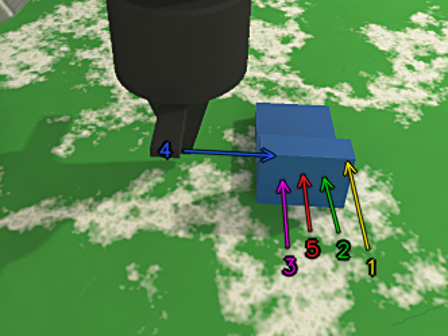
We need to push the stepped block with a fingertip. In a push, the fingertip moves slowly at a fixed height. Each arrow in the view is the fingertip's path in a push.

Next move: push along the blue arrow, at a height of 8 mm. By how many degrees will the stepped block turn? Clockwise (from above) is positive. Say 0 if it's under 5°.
0

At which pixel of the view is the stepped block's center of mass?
(297, 153)

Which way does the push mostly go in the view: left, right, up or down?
right

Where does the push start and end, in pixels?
From (184, 150) to (273, 155)
